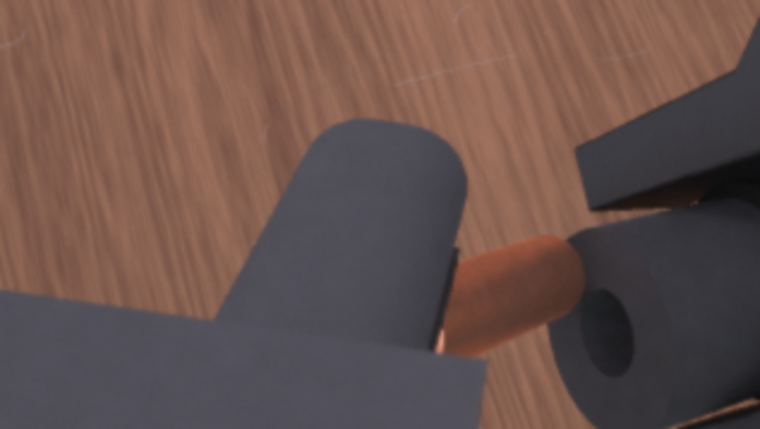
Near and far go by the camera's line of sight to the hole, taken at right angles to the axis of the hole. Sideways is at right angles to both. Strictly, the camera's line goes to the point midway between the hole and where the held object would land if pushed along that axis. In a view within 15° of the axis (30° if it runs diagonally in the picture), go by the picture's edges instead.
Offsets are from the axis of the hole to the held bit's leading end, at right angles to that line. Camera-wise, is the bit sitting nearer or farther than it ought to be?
farther
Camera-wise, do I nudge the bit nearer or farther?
nearer
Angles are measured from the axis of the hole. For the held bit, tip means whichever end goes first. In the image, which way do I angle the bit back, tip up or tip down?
Tip down
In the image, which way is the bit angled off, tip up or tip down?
Tip up
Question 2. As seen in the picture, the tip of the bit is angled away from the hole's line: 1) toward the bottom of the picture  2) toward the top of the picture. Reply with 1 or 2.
2
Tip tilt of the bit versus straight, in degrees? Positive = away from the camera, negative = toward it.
+30°
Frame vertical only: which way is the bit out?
Toward the top
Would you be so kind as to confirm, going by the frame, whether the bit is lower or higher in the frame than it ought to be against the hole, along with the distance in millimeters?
Higher, 7 mm
